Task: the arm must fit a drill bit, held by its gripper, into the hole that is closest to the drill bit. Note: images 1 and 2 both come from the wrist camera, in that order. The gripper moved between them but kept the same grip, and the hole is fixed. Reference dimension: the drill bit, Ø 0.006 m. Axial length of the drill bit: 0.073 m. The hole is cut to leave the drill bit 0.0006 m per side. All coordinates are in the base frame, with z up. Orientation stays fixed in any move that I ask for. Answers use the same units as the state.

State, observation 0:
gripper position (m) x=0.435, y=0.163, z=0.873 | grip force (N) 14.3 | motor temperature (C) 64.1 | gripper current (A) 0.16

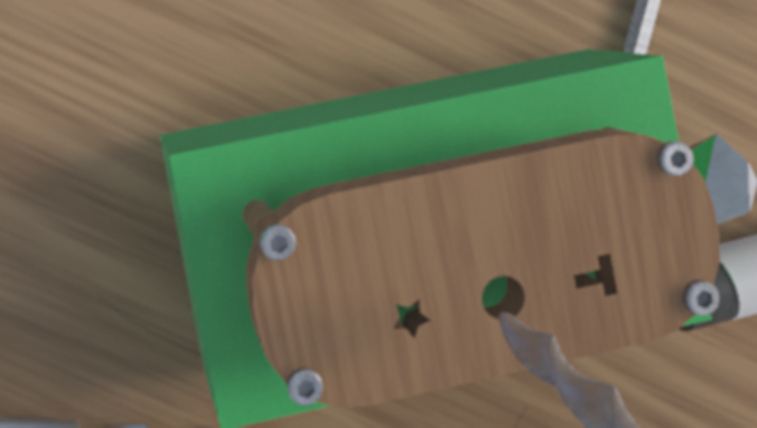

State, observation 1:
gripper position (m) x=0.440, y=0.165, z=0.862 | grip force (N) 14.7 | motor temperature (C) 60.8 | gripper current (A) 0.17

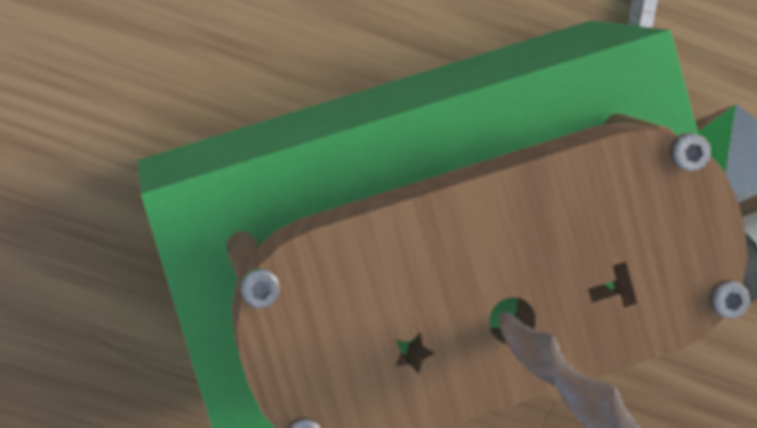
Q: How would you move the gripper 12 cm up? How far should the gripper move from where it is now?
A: x=0.000, y=0.000, z=0.120
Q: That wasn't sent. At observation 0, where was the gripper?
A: x=0.435, y=0.163, z=0.873
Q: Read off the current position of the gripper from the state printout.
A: x=0.440, y=0.165, z=0.862
